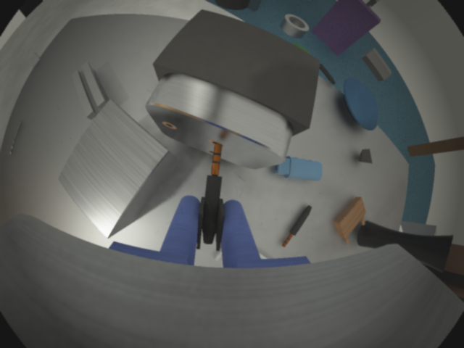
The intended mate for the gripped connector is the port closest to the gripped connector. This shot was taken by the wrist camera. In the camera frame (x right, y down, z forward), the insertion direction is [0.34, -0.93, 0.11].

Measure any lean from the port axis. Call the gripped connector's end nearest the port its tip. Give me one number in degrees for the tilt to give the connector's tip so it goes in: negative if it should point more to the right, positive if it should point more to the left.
-14°
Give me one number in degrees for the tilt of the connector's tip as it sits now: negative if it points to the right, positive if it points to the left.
+14°
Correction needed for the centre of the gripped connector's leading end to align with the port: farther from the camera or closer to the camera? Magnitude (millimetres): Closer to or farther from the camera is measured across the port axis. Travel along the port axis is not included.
farther, 5 mm
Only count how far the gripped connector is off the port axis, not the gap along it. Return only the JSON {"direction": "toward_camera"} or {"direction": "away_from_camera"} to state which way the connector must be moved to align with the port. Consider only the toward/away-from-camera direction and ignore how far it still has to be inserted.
{"direction": "away_from_camera"}
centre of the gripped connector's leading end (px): (218, 144)
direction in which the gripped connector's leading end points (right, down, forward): [0.11, -0.99, 0.06]
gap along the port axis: 1 mm
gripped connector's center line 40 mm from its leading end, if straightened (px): (186, 229)
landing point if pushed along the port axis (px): (219, 141)
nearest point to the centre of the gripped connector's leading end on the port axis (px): (215, 145)
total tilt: 14°
